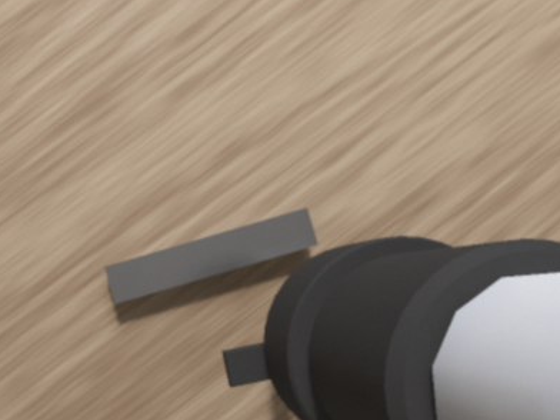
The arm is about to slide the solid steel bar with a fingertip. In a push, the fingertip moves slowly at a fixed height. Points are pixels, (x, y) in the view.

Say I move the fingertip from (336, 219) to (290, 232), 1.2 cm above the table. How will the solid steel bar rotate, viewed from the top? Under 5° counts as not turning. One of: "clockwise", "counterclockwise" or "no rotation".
no rotation
